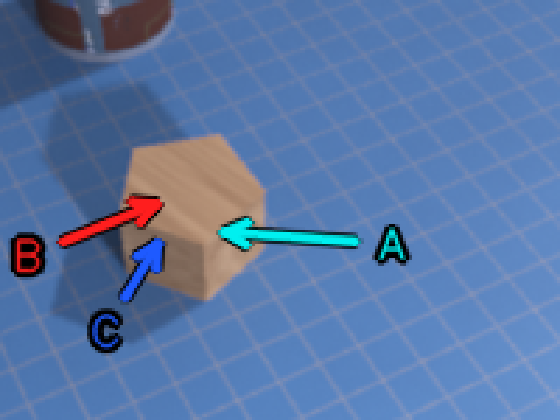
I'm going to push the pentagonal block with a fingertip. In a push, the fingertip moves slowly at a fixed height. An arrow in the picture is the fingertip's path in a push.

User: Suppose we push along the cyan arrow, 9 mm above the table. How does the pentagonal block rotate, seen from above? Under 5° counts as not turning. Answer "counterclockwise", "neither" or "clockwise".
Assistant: neither
